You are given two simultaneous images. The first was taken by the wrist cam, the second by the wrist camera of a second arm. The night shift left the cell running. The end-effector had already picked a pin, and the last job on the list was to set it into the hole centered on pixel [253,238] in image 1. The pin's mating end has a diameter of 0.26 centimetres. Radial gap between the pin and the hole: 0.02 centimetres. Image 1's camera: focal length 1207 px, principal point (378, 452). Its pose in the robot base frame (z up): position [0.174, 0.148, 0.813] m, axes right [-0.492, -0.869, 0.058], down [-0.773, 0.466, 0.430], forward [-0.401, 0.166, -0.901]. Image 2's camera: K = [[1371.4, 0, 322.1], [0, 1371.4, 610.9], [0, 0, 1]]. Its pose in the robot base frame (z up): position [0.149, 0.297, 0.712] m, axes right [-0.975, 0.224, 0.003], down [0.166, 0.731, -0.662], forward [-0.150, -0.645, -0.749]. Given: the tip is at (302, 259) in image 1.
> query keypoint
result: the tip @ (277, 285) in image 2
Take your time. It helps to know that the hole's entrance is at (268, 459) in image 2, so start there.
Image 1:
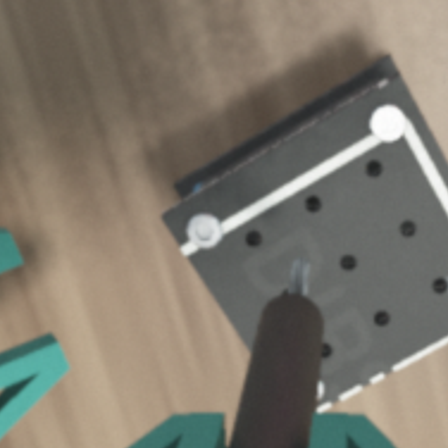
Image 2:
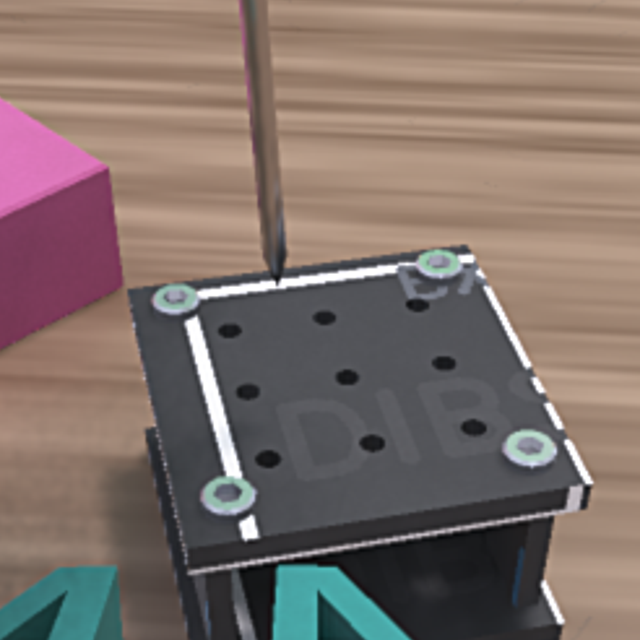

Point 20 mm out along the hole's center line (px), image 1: (249, 273)
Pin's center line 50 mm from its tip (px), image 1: (285, 361)
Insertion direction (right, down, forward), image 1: [-0.06, -0.43, 0.90]
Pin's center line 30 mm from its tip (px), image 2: (253, 8)
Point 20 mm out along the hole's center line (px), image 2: (263, 310)
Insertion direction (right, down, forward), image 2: [0.00, 0.66, 0.75]
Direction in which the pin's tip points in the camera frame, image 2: [0.05, 0.64, 0.77]
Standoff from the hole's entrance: 17 mm
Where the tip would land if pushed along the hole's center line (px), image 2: (280, 410)
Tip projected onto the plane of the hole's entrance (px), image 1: (302, 231)

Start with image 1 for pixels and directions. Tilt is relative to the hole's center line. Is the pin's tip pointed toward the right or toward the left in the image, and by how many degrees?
Toward the right, 2°

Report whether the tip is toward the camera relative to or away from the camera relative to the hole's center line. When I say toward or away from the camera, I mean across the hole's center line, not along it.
Toward

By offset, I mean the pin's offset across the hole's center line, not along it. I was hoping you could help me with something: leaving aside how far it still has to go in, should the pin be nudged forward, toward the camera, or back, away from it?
back

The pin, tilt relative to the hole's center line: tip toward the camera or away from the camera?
Away

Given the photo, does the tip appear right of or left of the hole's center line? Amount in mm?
Right, 8 mm
